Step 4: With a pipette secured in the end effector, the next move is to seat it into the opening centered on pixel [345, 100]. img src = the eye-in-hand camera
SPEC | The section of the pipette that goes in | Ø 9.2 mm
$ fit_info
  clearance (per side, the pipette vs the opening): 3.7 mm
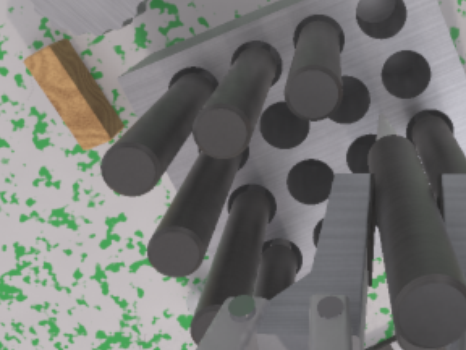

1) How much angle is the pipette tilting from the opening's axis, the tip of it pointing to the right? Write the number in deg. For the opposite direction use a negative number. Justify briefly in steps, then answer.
Tip at (381, 116)
50 mm back along its center line: (396, 171)
If it were straight, that would be at (396, 171)
The difference has a component of 0.0 px to the left
At about 4.11 px/mm, that's 0.0 / 4.11 = 0.0 mm
Its tail end leans asin(0.0 / 50) = 0° that way
Answer: 0
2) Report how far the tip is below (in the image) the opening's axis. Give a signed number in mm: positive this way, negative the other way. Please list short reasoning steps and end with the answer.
Tip at (381, 116), opening at (345, 100)
Gap along the axis ≈ 14.6 mm
Pushed straight in, it lands at (378, 104)
Its miss has a component of 5.4 px toward the bottom of the picture
Scale that way ≈ 2.92 px/mm
Offset = 5.4 / 2.92 = 1.8 mm
Answer: 1.8
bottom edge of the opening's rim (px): (345, 124)
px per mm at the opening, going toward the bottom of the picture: 2.9
